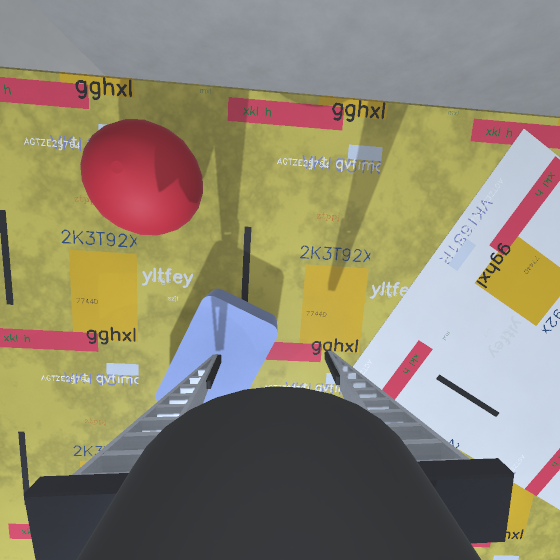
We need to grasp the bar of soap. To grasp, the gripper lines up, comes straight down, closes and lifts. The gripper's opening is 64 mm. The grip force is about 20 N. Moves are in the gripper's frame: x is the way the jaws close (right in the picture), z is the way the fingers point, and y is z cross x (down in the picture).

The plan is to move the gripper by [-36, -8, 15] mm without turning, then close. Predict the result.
A finger hits the bar of soap on the way in.
